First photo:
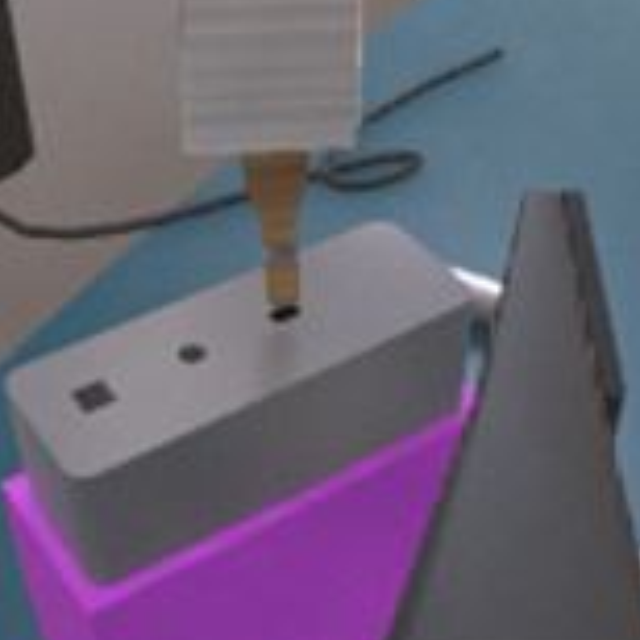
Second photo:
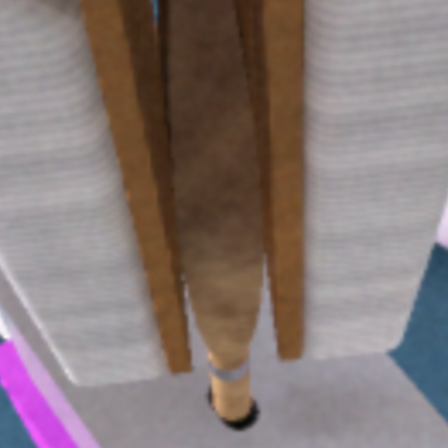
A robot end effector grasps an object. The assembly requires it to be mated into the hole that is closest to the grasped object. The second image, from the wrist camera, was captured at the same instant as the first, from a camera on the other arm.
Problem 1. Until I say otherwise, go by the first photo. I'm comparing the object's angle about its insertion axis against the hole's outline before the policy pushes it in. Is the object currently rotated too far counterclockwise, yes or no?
No.

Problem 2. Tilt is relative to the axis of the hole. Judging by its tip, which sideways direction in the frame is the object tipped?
Right

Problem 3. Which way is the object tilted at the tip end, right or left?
Right

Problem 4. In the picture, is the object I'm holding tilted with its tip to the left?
No
